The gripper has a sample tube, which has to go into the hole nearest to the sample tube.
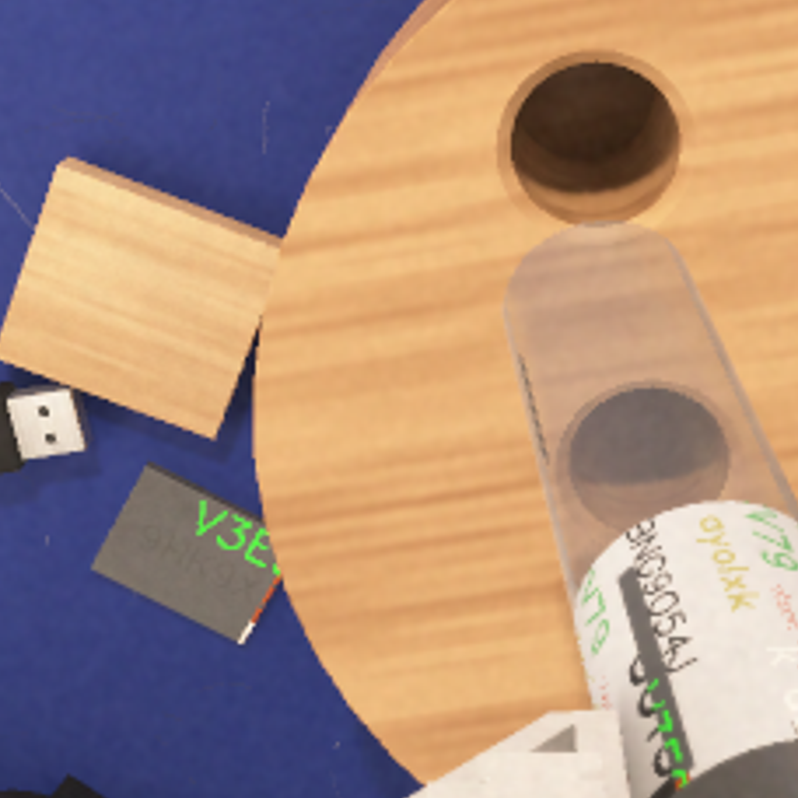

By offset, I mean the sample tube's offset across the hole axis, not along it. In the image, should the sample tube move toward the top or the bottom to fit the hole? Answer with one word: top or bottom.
top
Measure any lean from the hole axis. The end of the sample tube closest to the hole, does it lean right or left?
It leans left.
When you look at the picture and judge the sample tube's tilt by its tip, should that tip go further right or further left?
The tip should go further right.
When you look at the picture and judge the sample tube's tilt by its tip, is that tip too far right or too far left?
The tip is too far left.
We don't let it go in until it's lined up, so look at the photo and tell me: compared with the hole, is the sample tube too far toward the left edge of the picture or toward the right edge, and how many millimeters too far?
Toward the left edge, 2.0 mm
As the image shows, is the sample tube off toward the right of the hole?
No
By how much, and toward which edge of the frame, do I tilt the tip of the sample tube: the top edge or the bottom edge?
14° toward the bottom edge
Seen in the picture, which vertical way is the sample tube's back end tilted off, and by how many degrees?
Down, 14°
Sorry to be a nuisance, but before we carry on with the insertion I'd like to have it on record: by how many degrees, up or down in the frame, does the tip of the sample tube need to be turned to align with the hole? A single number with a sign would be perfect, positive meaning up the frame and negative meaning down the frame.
-14°
